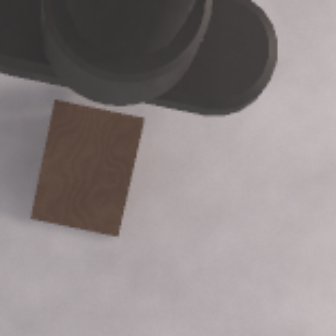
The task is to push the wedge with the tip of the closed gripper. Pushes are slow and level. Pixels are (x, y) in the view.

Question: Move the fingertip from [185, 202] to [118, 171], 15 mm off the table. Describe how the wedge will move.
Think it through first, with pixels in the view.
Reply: In the view, it goes mostly left.
The center of mass is at [89, 155].
The push's line passes through the center of mass.
Pushing left, through the center of mass, slides it with almost no turn.
Answer: It slides along with almost no turn.
